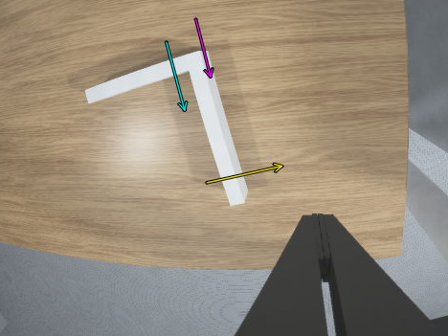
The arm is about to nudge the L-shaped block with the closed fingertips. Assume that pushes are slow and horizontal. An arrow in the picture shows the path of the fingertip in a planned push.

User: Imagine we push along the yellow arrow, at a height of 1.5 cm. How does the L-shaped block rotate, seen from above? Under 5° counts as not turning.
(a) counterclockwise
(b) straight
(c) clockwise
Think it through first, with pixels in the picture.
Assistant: The push goes from (206, 182) to (282, 166).
In the picture, it goes mostly right.
The center of mass is at (181, 106).
The push's line passes below the center of mass.
Pushing right, below the center of mass, turns it counterclockwise.
Answer: a
